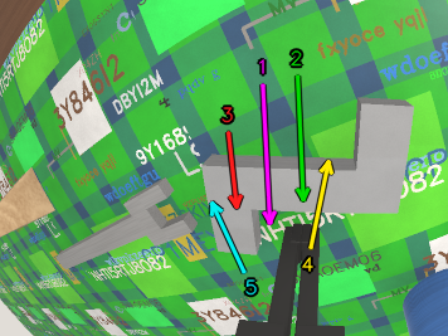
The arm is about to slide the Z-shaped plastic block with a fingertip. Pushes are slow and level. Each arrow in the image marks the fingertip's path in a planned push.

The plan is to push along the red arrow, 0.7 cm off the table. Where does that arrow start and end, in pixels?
From (228, 132) to (236, 206)

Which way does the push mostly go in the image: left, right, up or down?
down

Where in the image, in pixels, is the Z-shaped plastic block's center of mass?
(302, 184)

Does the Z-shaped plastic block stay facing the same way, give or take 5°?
No.
